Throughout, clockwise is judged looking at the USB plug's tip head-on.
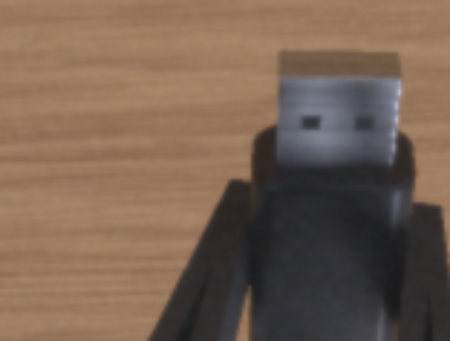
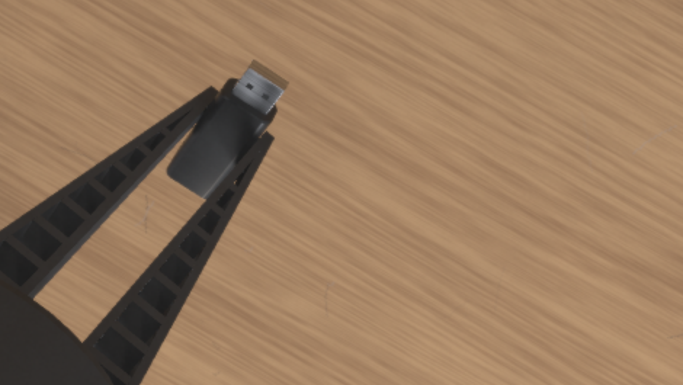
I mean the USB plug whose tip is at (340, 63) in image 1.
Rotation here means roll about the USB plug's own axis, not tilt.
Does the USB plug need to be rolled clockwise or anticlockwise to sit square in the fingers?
Clockwise
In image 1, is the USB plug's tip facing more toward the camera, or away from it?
Toward
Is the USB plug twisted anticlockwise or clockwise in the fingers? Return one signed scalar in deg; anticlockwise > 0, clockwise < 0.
9.1
